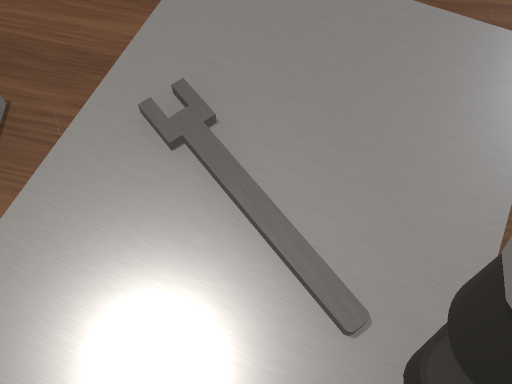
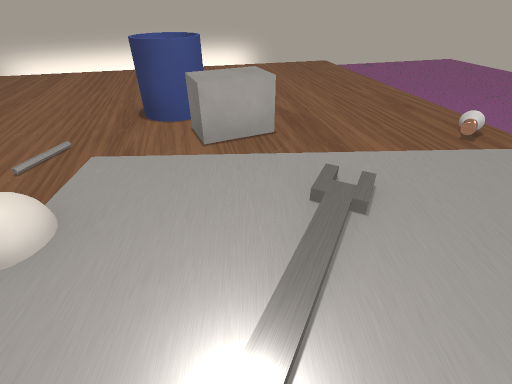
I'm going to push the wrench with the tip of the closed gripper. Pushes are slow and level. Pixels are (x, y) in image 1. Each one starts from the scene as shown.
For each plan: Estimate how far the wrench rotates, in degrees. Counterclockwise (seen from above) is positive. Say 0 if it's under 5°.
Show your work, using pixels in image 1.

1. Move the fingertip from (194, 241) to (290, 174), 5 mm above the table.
Center of mass: (241, 188)
Looking along the push, its line passes 12 mm right of the center of mass.
Pushing on the right turns it counterclockwise.
Answer: 23

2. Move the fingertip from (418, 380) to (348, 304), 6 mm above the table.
Center of mass: (241, 188)
The line of the push goes through the center of mass.
That leaves almost no lever to turn it.
Answer: 0

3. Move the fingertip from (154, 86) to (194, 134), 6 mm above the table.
Center of mass: (241, 188)
The line of the push goes through the center of mass.
That leaves almost no lever to turn it.
Answer: 0

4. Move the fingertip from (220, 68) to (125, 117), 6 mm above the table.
Center of mass: (241, 188)
Looking along the push, its line passes 94 mm right of the center of mass.
Pushing on the right turns it counterclockwise.
Answer: 22

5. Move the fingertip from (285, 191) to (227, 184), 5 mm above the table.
Center of mass: (241, 188)
Looking along the push, its line passes 1 mm right of the center of mass.
That leaves almost no lever to turn it.
Answer: 0

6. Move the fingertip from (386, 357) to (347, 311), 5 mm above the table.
Center of mass: (241, 188)
Looking along the push, its line passes 1 mm right of the center of mass.
That leaves almost no lever to turn it.
Answer: 0
